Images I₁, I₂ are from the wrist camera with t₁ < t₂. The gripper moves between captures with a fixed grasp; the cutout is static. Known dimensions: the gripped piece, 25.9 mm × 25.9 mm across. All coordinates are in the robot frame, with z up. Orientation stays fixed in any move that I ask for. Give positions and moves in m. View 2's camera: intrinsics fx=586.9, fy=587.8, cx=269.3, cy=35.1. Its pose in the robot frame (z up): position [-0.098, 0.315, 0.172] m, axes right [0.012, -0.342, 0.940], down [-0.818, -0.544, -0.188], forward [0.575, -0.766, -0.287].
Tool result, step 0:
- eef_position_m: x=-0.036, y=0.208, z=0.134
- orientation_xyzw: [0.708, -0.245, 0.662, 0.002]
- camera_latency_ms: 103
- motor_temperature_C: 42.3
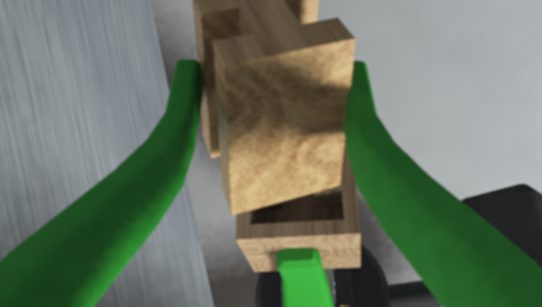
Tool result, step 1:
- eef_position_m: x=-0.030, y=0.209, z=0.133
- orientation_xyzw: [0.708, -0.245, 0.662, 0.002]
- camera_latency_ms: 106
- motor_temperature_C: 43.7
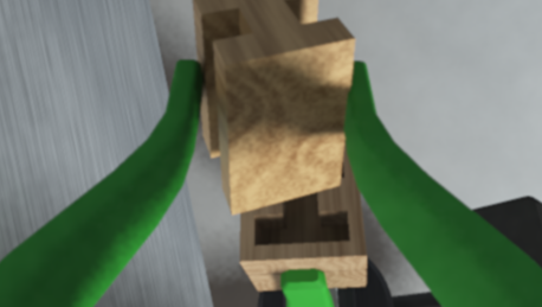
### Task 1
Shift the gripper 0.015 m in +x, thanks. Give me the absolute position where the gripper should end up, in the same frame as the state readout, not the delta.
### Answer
x=-0.015, y=0.209, z=0.133
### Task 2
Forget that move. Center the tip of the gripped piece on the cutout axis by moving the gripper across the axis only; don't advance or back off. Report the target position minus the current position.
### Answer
x=0.002, y=-0.001, z=0.005
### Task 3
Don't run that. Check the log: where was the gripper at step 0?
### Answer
x=-0.036, y=0.208, z=0.134
